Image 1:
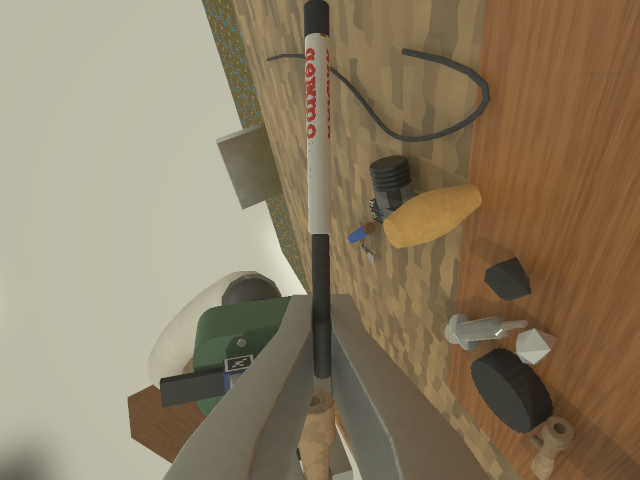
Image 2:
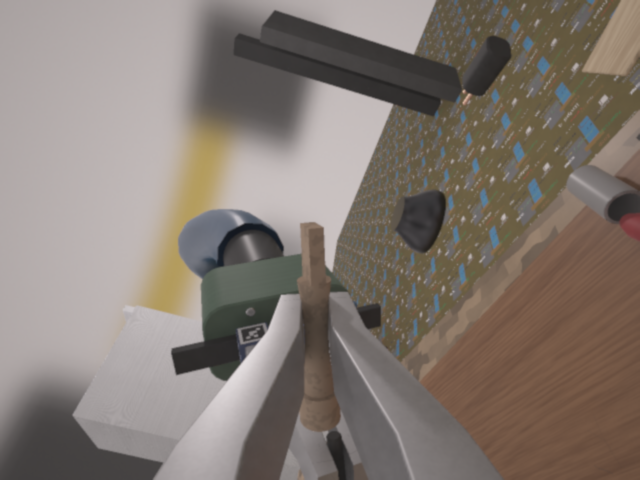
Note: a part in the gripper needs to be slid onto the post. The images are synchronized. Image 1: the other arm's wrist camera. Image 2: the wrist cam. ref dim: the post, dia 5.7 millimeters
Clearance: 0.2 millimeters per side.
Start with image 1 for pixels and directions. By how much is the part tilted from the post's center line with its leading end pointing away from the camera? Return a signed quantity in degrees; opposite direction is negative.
-3
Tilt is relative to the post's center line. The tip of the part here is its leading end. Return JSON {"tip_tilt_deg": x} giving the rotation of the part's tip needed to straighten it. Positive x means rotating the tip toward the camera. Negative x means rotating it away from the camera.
{"tip_tilt_deg": -3}
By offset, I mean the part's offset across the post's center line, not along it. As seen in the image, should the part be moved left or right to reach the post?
Right
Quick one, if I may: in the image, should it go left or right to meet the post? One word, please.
right
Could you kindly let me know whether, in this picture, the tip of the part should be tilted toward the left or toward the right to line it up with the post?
The tip should be tilted toward the right.
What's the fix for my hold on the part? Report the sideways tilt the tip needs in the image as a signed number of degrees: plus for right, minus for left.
3°
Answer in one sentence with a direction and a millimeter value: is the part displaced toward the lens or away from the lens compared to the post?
It is displaced 1.1 mm toward the lens.
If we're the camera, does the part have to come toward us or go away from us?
away from us
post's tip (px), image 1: (322, 375)
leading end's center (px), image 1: (311, 400)
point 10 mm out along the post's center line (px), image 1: (323, 405)
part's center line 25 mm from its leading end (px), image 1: (316, 470)
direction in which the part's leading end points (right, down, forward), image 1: [-0.07, -0.99, -0.14]
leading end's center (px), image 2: (320, 417)
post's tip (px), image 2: (333, 435)
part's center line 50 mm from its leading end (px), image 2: (314, 285)
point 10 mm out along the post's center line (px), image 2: (331, 410)
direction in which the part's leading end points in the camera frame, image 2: [0.04, 0.97, 0.24]
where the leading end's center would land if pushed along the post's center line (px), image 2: (322, 436)
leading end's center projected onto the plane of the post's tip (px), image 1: (310, 377)
